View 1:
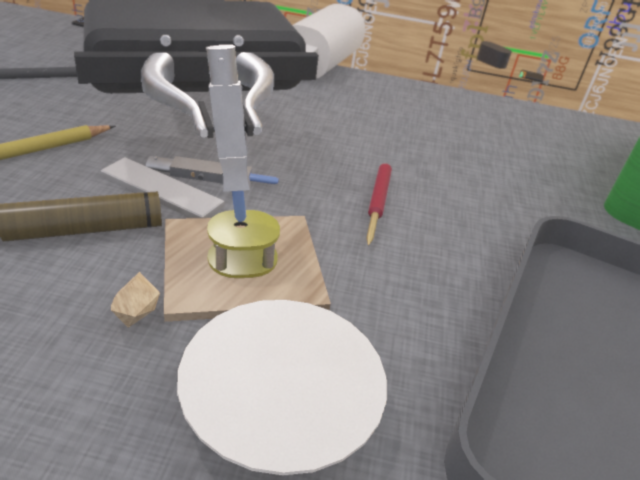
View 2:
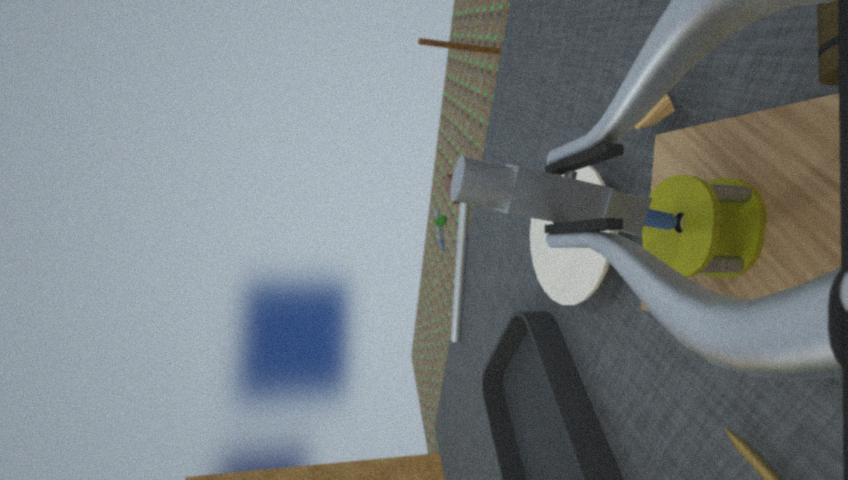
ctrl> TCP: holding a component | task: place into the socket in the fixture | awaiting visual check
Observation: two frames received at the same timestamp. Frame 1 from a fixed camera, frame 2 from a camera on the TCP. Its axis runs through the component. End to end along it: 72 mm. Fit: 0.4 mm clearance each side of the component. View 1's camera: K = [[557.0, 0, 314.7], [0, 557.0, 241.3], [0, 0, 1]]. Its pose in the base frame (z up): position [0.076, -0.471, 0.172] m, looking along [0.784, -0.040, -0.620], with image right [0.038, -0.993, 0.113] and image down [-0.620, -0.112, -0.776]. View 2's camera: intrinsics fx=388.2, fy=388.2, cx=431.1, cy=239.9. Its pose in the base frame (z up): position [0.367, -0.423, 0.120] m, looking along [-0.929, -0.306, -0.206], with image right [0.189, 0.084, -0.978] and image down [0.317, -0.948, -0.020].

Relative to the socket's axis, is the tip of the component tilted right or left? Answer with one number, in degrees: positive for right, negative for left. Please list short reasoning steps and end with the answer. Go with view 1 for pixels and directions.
Tip at (241, 220)
50 mm back along its center line: (227, 107)
If it were straight, that would be at (245, 114)
The difference has a component of 17.9 px left
At about 2.63 px/mm, that's 17.9 / 2.63 = 6.8 mm
Its rear end leans asin(6.8 / 50) = 8° that way, so its tip points right
Final answer: 8
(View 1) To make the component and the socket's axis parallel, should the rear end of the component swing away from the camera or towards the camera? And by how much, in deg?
Towards, 9°
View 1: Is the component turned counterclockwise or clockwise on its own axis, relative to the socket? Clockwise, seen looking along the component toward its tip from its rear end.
Clockwise
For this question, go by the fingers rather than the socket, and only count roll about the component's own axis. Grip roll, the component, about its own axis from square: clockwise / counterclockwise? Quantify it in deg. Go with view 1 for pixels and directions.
Clockwise, 15°
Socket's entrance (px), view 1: (240, 224)
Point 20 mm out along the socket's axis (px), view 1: (242, 186)
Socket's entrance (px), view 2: (680, 222)
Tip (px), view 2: (673, 222)
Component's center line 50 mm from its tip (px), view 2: (537, 194)
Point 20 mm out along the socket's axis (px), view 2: (621, 220)
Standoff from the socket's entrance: 2.3 mm
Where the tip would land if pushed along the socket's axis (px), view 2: (680, 222)
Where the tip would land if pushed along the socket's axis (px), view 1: (240, 224)
